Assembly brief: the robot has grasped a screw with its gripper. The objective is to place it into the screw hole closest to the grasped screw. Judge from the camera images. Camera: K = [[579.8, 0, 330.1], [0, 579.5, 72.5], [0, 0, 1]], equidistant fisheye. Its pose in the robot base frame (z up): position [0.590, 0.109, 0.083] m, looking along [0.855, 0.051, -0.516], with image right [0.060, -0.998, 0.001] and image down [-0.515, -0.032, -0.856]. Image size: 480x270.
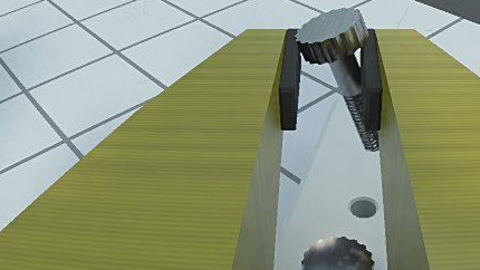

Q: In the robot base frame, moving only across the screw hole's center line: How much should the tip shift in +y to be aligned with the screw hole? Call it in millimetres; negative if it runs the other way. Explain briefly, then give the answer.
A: Move right ≈ -1.9 mm, along [-0.03, -1.00, 0.00]
Move away from the camera ≈ -0.1 mm, along [1.00, -0.03, 0.00]
y: -1.9 × -1.0 + -0.1 × -0.03 = 1.9 mm
Answer: +1.9

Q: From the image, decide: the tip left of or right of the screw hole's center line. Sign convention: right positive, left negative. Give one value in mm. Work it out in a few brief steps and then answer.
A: Tip at [376, 144], screw hole at [363, 207]
Gap along the axis ≈ 16.9 mm
Pushed straight in, it lands at [372, 207]
Its miss has a component of 8.9 px right
Scale that way ≈ 4.8 px/mm
Offset = 8.9 / 4.8 = 1.9 mm
Answer: +1.9

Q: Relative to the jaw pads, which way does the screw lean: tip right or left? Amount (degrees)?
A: Right, 20°

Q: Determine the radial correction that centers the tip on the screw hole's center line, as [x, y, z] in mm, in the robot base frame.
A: [0.0, 1.9, 0.0]

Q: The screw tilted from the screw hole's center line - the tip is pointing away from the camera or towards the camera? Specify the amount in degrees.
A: Towards, 1°

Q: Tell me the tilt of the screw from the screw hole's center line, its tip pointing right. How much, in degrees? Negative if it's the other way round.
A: +21

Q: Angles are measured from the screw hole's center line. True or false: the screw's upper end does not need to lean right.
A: false

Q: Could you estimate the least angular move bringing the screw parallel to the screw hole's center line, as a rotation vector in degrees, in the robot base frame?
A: [21, -1, 0]

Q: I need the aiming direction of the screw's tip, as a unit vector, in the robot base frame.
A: [-0.02, -0.35, -0.94]

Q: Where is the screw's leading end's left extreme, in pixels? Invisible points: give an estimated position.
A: [364, 147]

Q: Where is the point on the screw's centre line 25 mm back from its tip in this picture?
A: [330, 31]

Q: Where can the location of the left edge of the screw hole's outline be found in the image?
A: [350, 206]

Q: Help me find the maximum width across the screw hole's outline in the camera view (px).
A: 26 px

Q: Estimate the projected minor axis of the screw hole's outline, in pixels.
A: 18 px

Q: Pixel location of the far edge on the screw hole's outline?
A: [364, 198]

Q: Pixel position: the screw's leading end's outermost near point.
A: [376, 152]

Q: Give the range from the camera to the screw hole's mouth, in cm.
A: 12.2 cm

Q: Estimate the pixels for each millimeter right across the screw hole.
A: 4.8

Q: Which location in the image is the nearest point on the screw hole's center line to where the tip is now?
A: [366, 143]

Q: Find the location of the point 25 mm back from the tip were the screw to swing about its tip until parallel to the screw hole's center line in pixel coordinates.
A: [382, 26]
